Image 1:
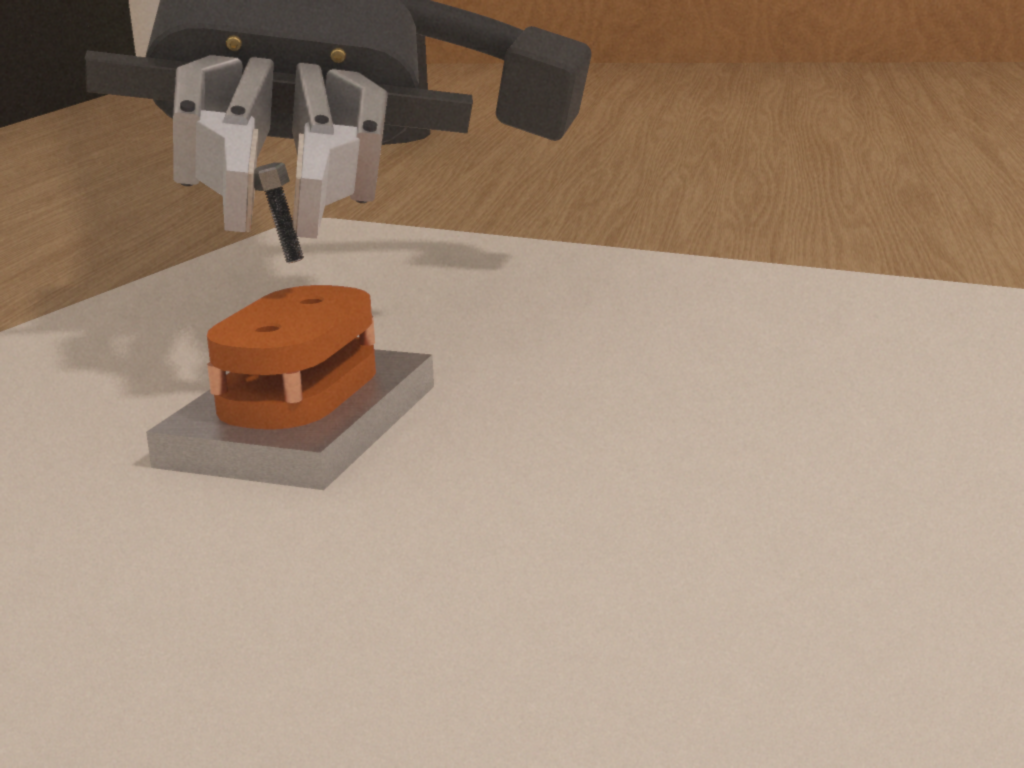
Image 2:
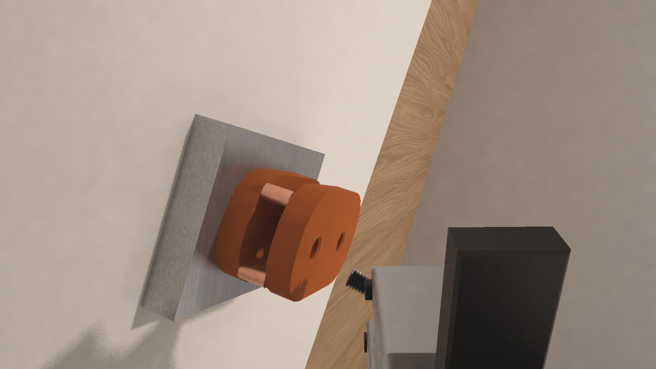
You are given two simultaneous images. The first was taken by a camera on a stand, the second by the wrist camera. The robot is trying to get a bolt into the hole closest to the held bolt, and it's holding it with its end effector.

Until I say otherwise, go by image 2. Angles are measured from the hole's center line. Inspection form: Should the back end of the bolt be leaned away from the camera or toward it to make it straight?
The back end should be leaned 7° toward the camera.
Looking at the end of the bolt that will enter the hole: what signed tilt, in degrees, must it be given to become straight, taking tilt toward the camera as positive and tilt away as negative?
-7°
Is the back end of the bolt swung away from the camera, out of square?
Yes
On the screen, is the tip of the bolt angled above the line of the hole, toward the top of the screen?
Yes
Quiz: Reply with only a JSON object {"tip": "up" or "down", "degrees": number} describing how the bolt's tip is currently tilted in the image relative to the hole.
{"tip": "up", "degrees": 9}
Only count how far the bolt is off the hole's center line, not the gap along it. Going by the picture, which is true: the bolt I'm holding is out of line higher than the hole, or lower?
lower
